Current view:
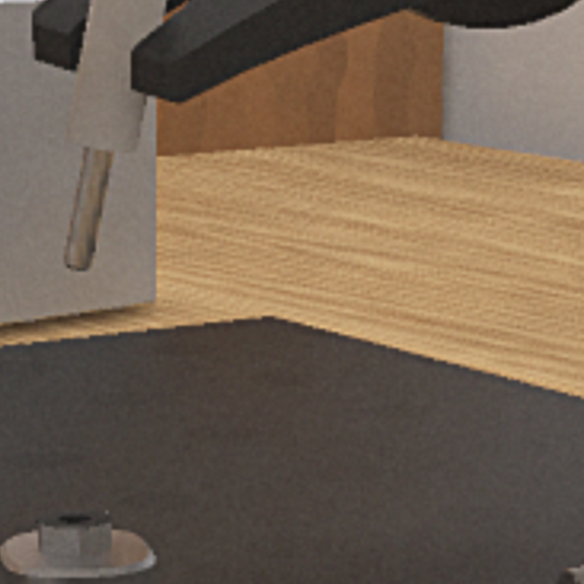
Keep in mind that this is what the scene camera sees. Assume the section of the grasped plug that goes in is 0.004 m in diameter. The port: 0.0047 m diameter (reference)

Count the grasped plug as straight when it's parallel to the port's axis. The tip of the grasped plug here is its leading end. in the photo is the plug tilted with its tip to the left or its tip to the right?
left
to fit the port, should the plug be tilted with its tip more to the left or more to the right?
right
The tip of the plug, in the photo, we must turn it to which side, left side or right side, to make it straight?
right
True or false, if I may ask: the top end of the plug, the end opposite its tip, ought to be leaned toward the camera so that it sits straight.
False
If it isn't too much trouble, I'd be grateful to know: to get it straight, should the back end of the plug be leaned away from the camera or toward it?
Away
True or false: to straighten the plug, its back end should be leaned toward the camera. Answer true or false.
false
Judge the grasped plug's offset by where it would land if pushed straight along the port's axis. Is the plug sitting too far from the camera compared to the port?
Yes
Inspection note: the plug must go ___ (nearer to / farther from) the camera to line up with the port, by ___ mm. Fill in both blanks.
Nearer to, 3 mm
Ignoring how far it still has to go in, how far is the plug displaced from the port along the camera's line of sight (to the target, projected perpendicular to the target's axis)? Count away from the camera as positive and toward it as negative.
+3 mm
